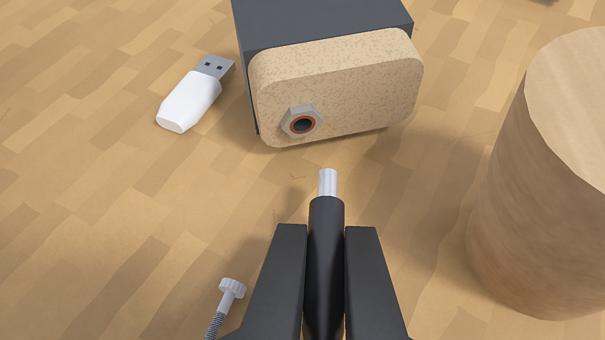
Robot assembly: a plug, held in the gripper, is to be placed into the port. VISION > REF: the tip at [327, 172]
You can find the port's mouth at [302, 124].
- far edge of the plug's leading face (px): [329, 176]
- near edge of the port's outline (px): [300, 118]
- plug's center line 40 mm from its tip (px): [323, 316]
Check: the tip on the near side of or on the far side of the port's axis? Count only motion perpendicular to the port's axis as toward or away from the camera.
far side
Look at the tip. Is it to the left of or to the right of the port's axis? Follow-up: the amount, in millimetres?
right, 2.8 mm
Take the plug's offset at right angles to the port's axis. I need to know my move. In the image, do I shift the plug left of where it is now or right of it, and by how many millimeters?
Left of it, 2.8 mm
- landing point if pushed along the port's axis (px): [312, 124]
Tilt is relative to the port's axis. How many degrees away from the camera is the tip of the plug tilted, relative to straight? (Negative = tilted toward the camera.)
6°
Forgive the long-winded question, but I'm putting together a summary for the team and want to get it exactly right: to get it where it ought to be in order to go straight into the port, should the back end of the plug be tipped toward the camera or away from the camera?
Away
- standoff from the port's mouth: 17.7 mm
